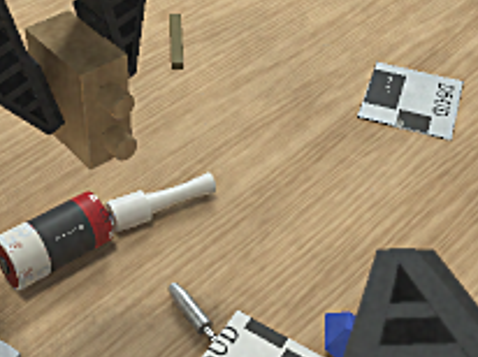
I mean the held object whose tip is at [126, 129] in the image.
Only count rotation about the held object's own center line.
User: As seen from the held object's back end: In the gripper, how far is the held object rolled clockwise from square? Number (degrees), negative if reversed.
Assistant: -14

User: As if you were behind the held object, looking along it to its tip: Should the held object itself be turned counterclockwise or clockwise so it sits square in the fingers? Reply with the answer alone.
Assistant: clockwise

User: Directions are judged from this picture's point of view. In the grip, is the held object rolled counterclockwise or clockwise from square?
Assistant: clockwise

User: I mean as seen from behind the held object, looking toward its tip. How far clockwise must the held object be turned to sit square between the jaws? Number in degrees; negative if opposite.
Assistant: 14
